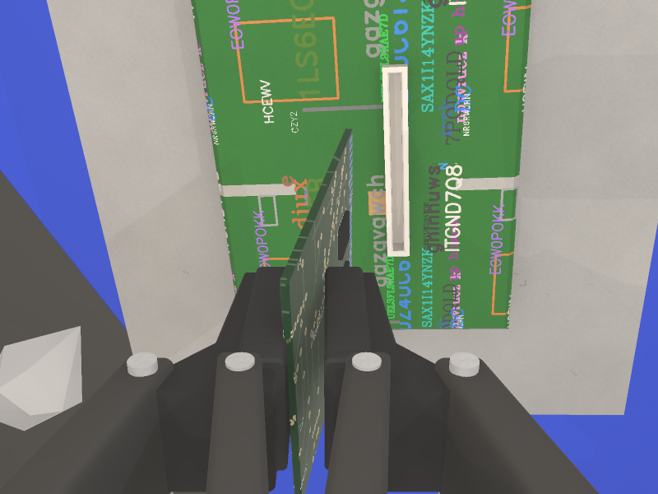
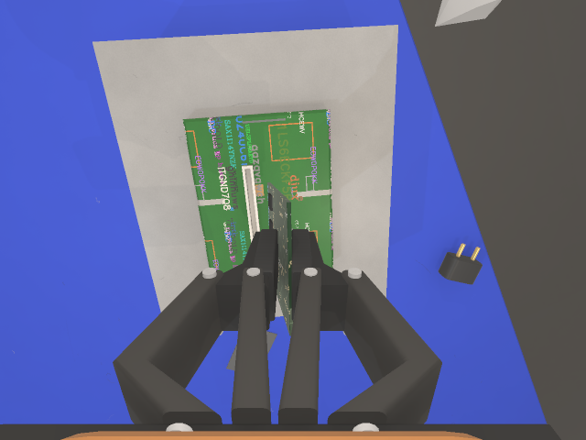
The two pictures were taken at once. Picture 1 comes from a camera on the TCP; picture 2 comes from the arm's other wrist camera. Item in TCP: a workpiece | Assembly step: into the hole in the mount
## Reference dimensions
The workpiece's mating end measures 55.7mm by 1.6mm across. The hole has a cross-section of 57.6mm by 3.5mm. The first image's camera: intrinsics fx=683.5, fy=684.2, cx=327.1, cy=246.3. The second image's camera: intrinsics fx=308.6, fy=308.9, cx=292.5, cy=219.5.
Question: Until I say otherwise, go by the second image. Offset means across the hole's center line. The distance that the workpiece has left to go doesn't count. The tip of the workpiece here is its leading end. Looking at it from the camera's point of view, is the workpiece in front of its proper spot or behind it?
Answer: front

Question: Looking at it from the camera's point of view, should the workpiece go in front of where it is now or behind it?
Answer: behind

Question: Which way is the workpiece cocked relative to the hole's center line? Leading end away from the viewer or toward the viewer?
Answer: away

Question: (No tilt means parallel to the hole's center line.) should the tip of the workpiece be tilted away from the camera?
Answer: no

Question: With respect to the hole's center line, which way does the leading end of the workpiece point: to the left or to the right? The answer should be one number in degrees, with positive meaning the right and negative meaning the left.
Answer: -6

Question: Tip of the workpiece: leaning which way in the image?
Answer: Left

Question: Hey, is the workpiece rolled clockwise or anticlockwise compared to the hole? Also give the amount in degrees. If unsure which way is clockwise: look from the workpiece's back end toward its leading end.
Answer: 4° clockwise

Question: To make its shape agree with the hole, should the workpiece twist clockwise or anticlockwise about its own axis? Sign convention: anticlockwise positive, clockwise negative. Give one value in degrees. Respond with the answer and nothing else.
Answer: 4

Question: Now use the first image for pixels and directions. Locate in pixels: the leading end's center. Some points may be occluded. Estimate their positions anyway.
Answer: (349, 231)

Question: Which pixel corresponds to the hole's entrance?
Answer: (396, 168)

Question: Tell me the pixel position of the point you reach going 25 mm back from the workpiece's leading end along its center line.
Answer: (329, 290)

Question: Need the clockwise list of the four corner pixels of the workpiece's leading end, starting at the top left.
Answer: (345, 131), (352, 131), (352, 315), (346, 314)

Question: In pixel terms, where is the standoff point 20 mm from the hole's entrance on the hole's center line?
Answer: (397, 194)

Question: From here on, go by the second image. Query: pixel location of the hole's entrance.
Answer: (252, 209)

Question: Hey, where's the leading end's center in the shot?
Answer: (270, 231)

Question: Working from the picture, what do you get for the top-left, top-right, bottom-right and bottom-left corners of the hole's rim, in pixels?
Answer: (244, 169), (250, 168), (258, 247), (254, 247)

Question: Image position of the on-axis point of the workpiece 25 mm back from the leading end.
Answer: (277, 244)

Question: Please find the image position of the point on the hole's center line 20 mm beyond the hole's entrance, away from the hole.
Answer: (250, 219)

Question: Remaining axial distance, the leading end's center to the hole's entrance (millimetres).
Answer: 42.7 mm

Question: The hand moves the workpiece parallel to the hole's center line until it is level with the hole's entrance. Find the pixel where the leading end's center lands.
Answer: (269, 208)

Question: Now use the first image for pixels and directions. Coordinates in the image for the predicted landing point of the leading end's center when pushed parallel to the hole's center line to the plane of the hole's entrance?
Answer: (356, 168)
